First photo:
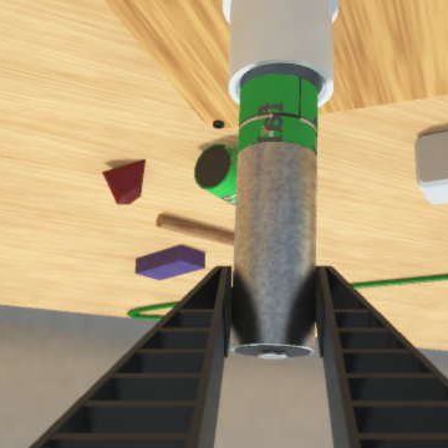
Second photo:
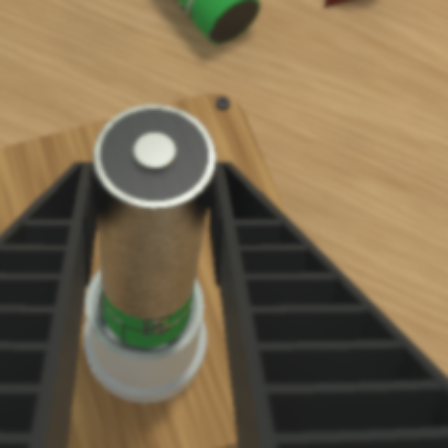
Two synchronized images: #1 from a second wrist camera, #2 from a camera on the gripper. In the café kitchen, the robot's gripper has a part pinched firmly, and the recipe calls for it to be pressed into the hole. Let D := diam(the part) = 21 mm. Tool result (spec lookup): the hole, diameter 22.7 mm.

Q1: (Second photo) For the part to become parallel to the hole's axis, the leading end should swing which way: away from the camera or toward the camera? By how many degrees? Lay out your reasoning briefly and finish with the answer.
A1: If it were straight, the part would be seen about 20° from end-on
It's seen about 22° from end-on
Its tail end leans 22 - 20 = 2° away from the camera, so its leading end points toward the camera
Final answer: away, 2°
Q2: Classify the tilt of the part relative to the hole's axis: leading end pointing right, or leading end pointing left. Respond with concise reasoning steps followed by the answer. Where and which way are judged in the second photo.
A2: Leading end at [146, 306]
50 mm back along its center line: [151, 208]
If it were straight, that would be at [145, 216]
The difference has a component of 7.0 px right
At about 5.28 px/mm, that's 7.0 / 5.28 = 1.3 mm
Its tail end leans asin(1.3 / 50) = 1° that way, so its leading end points left
Final answer: left
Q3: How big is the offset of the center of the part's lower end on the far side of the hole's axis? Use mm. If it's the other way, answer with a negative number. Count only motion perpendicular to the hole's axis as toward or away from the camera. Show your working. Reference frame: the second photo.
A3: The second photo: leading end at [146, 306], hole at [144, 304]
The first photo: leading end at [279, 93], hole at [281, 89]
Let g be the gap along the axis, d the offset away from the second photo's camera, and s the offset to the right in the second photo
s ≈ 0.5 mm
In the second photo it looks -0.6 mm out along the axis: 0.34 g + 0.94 d = -0.6
In the first photo it looks 1.0 mm out along the axis: 0.85 g + 0.52 d + 0.01 s = 1.0
Solving: g = 2.0 mm, d = -1.4 mm
Final answer: -1.4
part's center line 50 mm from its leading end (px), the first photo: [274, 273]
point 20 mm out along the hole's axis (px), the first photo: [281, 157]
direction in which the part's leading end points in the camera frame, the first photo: [0.03, -0.98, 0.22]
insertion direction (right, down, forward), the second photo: [0.00, 0.44, 0.90]
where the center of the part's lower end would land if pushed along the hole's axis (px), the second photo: [146, 309]
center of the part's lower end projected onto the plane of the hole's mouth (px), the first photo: [279, 87]
